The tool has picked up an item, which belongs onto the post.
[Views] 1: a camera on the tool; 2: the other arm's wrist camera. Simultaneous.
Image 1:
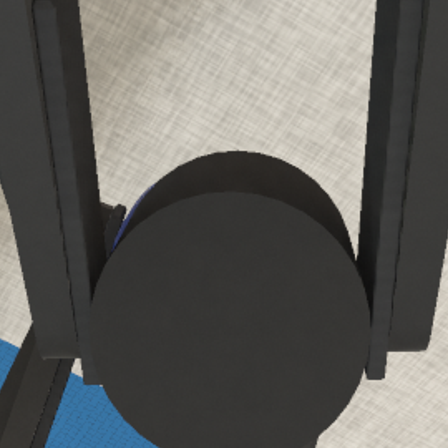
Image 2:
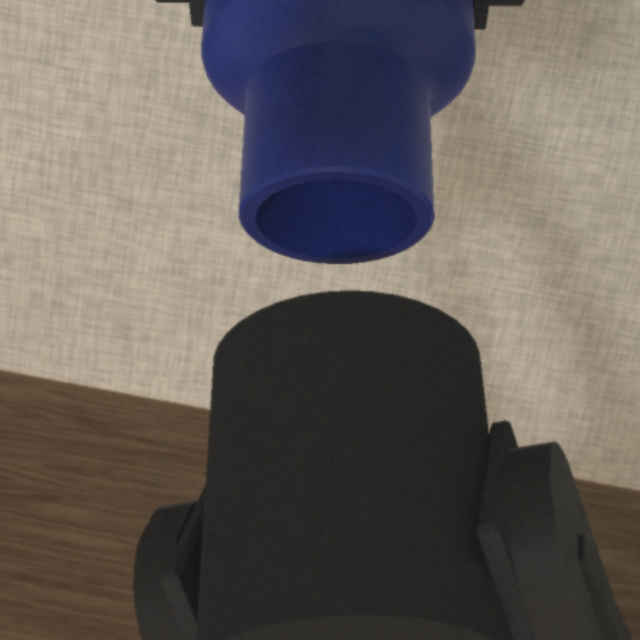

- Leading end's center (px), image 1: [236, 269]
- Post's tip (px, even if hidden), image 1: [228, 291]
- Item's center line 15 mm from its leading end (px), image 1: [232, 302]
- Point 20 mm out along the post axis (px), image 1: [239, 308]
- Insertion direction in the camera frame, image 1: [-0.03, -0.23, 0.97]
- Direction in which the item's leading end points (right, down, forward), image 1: [0.05, -0.37, 0.93]
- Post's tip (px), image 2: [336, 221]
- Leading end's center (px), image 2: [346, 365]
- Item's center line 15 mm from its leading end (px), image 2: [350, 525]
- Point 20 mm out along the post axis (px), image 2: [333, 428]
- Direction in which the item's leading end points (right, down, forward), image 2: [-0.01, -0.73, 0.68]
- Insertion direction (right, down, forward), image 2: [0.02, -0.83, 0.55]
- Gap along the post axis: 13.0 mm
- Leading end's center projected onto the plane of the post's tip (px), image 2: [347, 237]
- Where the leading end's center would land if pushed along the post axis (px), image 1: [229, 261]
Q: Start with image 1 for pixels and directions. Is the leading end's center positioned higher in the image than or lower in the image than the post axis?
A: Higher
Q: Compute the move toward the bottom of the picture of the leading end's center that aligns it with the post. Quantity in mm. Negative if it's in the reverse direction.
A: 3.3
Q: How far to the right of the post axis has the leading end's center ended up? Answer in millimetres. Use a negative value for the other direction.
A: 0.1
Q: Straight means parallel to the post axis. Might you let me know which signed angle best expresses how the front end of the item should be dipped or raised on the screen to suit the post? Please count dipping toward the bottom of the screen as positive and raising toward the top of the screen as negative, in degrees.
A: +8°
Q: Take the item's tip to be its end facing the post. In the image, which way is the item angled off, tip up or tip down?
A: Tip up
